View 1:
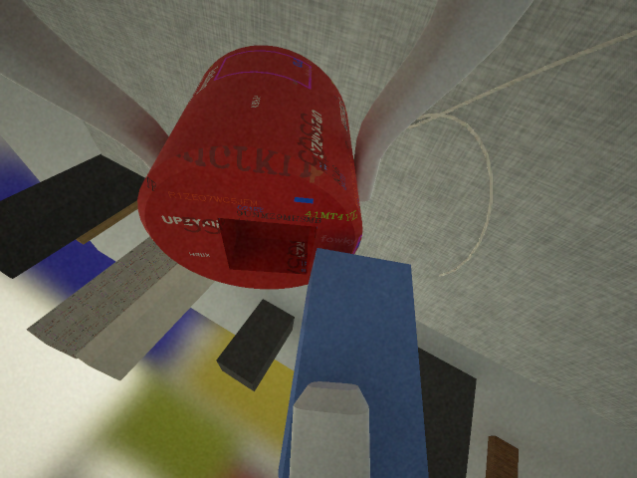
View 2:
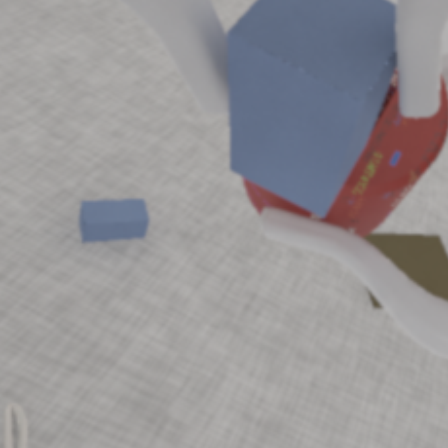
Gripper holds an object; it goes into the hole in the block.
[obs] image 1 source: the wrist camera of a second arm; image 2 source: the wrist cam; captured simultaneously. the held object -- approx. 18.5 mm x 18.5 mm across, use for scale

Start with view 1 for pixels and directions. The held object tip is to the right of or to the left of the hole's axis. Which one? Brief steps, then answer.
Leading end at [352, 277], hole at [268, 250]
Gap along the axis ≈ 6.1 mm
Pushed straight in, it lands at [350, 254]
Its miss has a component of 81.8 px to the right
Scale that way ≈ 4.33 px/mm
Offset = 81.8 / 4.33 = 18.9 mm
Answer: Right

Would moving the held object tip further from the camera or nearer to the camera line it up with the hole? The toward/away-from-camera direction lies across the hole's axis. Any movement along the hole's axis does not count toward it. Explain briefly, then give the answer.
View 1: leading end at [352, 277], hole at [268, 250]
View 2: leading end at [302, 157], hole at [339, 97]
Let g be the gap along the axis, d the offset away from view 1's camera, and s the offset to the right in view 1
s ≈ 18.9 mm
In view 1 it looks 3.7 mm out along the axis: 0.83 g + 0.55 d - 0.1 s = 3.7
In view 2 it looks -3.2 mm across the axis (right is positive): -0.99 d - 0.11 s = -3.2
Solving: g = 6.0 mm, d = 1.1 mm
Answer: Nearer

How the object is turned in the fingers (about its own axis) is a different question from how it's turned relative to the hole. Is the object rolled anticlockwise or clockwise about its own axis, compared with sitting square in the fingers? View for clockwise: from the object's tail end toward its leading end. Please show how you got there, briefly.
Across its leading end, its midline runs from [311, 269] to [393, 284]
Square in the fingers, that would run from [312, 277] to [396, 277]
So it's rolled about 21° clockwise
Answer: Clockwise

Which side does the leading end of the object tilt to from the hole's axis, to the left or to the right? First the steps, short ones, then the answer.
Leading end at [352, 277]
20 mm back along its center line: [347, 376]
If it were straight, that would be at [362, 376]
The difference has a component of 14.4 px to the left
At about 5.58 px/mm, that's 14.4 / 5.58 = 2.6 mm
Its tail end leans asin(2.6 / 20) = 7° that way, so its leading end points to the right
Answer: Right

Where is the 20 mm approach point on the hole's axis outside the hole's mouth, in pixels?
[257, 340]

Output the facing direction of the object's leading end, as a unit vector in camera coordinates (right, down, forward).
[0.11, -0.82, 0.56]

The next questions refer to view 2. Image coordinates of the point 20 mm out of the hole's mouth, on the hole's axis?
[356, 42]

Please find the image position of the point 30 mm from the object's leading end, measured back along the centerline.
[324, 48]

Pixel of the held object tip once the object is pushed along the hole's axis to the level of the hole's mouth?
[299, 168]

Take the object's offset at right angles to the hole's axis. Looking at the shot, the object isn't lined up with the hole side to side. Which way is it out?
Left

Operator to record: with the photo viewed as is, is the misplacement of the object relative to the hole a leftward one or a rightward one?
Leftward
